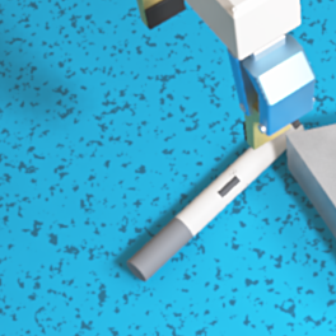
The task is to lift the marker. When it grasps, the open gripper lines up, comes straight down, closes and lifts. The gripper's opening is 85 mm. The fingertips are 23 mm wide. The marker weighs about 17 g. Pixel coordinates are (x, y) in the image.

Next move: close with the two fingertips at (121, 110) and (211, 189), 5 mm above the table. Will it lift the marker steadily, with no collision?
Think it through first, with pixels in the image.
Way in: a finger hits the marker at (230, 176).
Answer: No.
